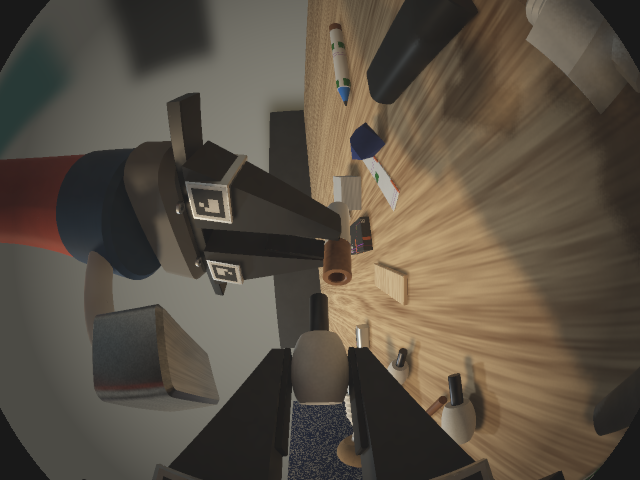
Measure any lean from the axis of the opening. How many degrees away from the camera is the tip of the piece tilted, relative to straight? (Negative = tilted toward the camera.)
2°

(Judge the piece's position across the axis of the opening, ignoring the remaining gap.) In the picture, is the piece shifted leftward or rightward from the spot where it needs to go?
It's shifted leftward.

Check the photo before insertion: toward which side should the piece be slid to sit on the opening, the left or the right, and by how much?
The right, 6 mm

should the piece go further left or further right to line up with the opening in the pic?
further right

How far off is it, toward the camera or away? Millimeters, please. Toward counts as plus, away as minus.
+3 mm

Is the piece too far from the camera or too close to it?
Too close to the camera, by 3 mm.

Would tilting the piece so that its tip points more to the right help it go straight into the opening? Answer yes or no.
yes

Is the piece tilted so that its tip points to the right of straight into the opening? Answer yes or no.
no
